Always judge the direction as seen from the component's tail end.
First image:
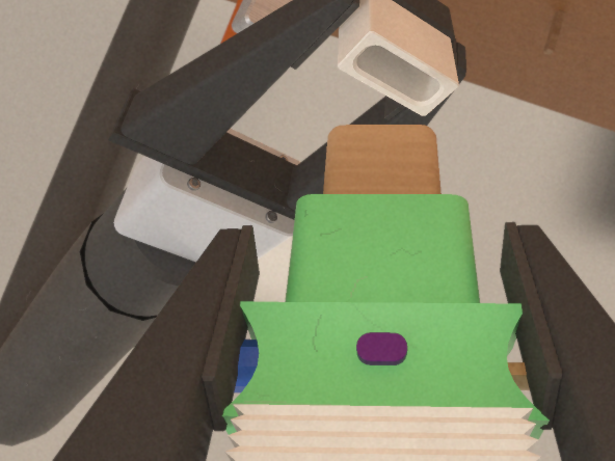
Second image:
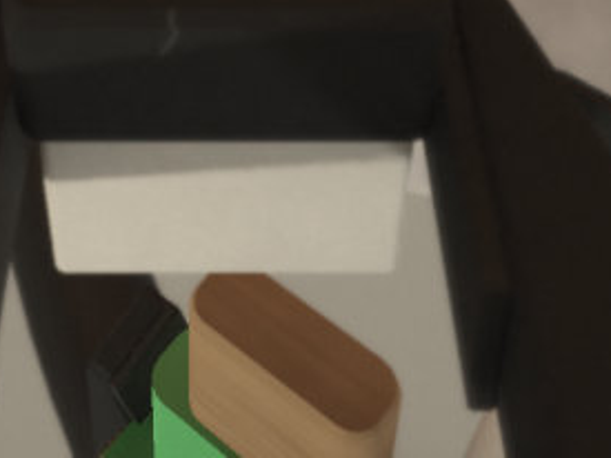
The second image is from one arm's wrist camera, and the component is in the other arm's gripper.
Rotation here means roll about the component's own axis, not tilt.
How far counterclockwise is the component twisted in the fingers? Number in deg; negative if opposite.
0

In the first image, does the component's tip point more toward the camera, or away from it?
Away
